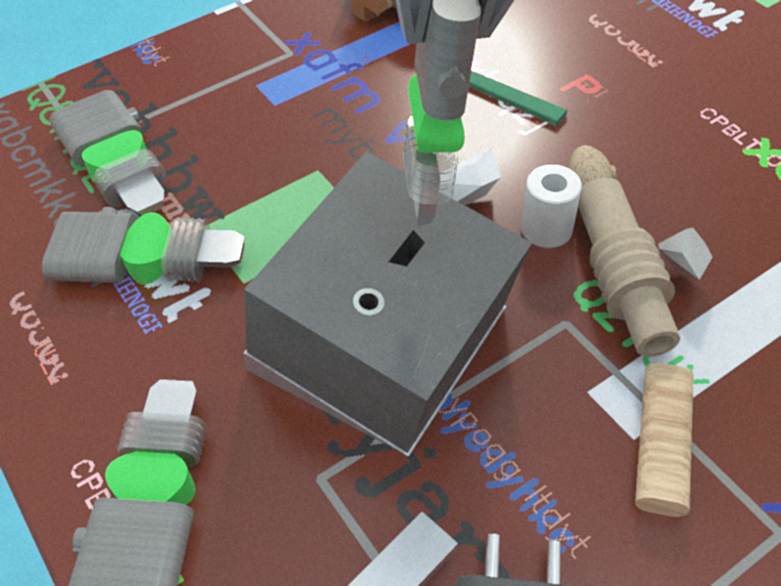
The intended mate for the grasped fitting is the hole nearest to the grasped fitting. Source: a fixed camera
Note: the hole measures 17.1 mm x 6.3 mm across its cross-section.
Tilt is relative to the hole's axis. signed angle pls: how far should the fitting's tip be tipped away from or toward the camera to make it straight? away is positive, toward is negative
+10.5°

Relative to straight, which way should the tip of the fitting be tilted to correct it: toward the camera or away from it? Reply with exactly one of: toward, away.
away

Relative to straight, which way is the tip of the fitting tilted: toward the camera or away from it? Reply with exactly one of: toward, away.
toward

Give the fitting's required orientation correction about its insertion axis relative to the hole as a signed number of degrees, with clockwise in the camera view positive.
35.0°

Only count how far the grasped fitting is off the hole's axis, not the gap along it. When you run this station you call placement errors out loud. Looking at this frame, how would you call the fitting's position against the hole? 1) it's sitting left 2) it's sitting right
2

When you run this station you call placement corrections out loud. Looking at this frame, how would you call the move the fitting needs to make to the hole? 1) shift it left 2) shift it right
1

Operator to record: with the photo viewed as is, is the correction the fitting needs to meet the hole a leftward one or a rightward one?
Leftward

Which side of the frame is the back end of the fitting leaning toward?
Left

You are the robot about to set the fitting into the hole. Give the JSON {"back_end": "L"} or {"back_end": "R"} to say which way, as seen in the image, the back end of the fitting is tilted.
{"back_end": "L"}

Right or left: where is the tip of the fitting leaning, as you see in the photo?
right
